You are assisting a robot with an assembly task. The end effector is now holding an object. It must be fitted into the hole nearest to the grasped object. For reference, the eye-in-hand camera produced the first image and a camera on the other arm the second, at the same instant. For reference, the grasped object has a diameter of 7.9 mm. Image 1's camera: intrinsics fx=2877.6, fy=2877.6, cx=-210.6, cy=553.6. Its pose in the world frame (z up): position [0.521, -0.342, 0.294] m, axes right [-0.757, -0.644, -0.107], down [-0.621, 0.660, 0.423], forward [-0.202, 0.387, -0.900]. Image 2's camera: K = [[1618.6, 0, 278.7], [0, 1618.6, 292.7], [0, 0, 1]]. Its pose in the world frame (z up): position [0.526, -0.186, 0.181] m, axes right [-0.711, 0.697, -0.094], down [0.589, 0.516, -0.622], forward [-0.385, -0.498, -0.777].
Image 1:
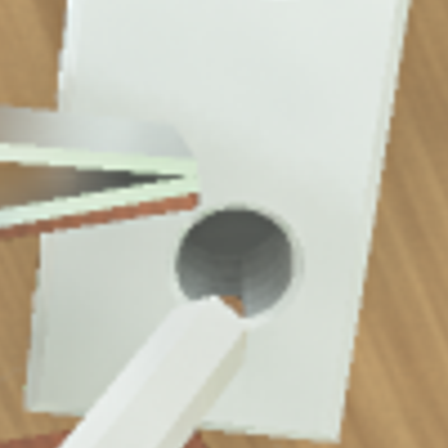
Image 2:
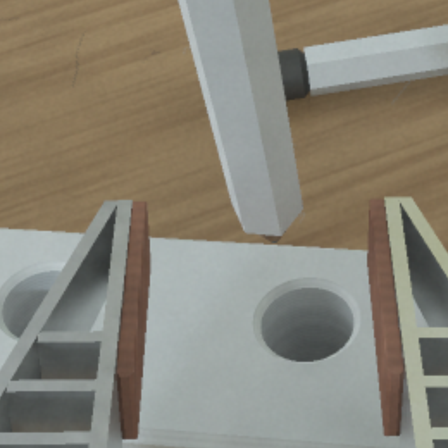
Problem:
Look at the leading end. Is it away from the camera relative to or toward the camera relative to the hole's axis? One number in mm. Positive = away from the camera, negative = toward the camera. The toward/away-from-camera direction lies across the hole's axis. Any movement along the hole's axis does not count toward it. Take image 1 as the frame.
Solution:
-2

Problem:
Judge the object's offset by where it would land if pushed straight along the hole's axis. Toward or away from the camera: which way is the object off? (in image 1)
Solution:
Toward the camera

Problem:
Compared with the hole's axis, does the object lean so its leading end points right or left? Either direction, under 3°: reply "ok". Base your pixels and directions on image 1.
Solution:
right

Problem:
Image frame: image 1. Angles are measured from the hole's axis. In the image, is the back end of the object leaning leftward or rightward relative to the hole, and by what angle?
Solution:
Leftward, 17°

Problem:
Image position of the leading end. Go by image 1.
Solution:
[238, 298]

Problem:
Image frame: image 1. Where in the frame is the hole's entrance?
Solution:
[235, 267]

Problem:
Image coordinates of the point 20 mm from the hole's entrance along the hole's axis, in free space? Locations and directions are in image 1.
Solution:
[242, 340]

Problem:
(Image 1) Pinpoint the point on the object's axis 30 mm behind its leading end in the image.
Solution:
[140, 424]

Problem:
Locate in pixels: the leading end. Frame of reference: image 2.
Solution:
[274, 240]

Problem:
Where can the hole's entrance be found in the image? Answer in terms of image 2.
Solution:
[306, 319]

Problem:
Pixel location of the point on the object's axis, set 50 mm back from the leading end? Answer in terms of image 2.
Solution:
[225, 12]

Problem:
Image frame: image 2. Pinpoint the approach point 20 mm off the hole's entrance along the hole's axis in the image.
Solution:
[292, 211]

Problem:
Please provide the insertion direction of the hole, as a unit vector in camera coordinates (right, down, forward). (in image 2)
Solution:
[0.09, 0.62, 0.78]

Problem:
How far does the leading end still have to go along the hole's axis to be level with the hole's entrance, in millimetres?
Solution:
15 mm

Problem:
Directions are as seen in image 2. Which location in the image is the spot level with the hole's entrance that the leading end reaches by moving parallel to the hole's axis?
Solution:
[286, 321]

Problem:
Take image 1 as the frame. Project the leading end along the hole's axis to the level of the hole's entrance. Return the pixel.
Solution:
[232, 243]

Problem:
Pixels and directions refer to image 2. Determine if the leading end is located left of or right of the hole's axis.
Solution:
left

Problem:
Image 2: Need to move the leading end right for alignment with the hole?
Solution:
yes

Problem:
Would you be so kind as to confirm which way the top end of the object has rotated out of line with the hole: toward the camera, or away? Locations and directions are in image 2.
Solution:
Toward

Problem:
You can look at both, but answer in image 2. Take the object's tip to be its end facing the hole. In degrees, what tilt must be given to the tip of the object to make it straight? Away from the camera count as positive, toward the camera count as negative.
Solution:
-17°
